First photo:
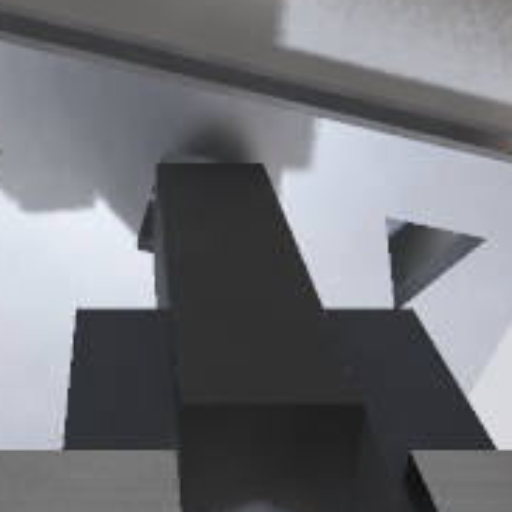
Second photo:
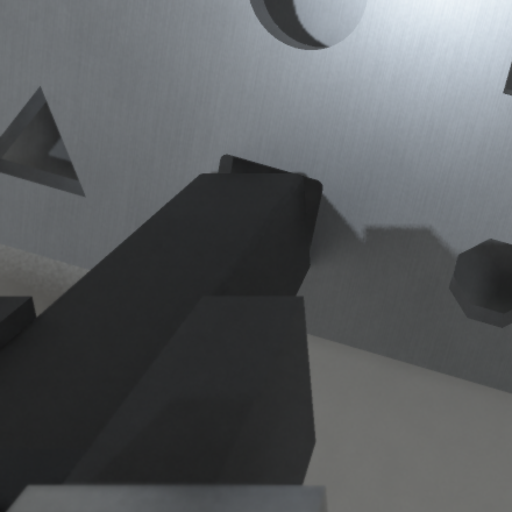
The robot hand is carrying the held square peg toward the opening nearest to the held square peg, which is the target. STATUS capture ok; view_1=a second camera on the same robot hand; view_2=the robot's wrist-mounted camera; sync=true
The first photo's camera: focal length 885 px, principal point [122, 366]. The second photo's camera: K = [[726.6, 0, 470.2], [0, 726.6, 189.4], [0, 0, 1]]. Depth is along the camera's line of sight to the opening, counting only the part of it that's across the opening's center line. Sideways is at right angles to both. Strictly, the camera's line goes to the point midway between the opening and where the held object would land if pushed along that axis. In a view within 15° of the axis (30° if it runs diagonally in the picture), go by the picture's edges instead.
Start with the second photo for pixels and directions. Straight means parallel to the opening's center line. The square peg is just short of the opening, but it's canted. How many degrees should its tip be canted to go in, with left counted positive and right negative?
-5.9°
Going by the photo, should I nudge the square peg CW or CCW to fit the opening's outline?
Nudge it 14.7° CW.
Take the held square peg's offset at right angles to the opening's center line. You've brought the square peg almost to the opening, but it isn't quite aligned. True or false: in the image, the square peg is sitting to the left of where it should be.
True
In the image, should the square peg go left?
No
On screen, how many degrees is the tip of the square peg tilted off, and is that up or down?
3.6°, up
